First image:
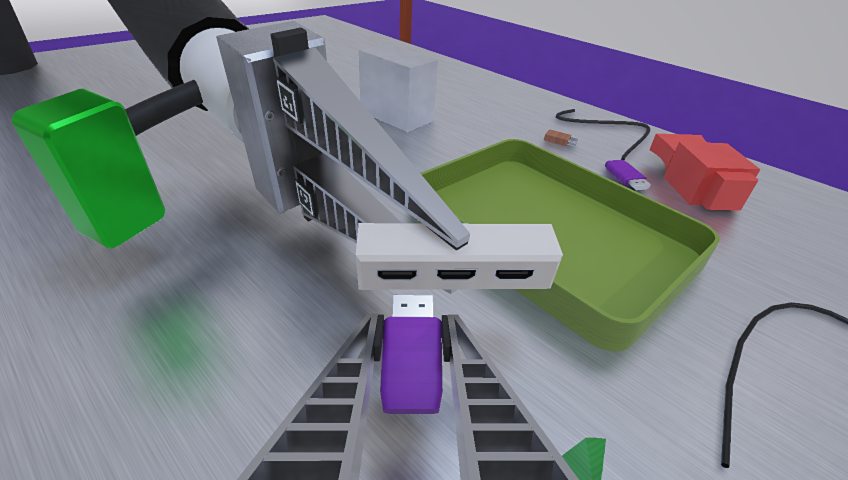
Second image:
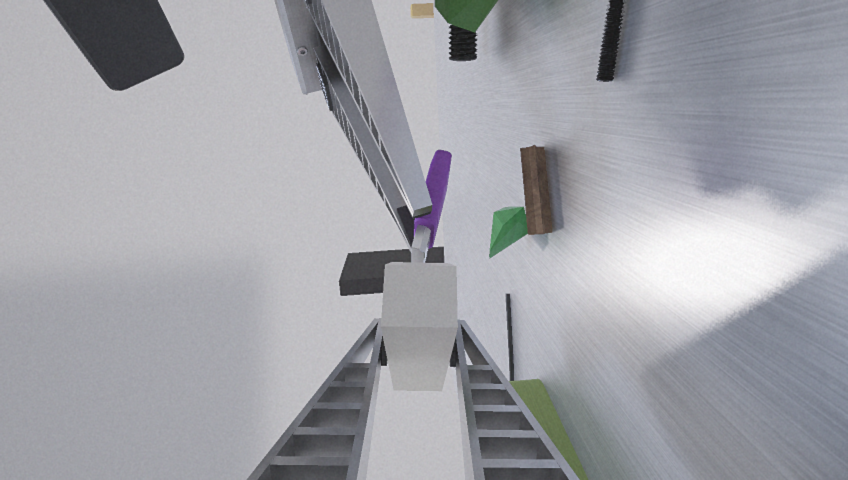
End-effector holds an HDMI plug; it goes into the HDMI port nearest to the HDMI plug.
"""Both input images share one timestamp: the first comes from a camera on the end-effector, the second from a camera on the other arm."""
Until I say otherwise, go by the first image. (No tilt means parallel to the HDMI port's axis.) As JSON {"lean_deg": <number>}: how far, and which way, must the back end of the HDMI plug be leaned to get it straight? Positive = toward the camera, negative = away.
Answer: {"lean_deg": 12}

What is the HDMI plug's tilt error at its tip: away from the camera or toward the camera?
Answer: The tip is off by 12° toward the camera.

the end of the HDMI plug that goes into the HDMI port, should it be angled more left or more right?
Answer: left

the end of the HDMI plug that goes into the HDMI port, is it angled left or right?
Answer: right

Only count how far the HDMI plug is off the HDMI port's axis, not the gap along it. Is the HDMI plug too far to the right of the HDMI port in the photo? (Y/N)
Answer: Y
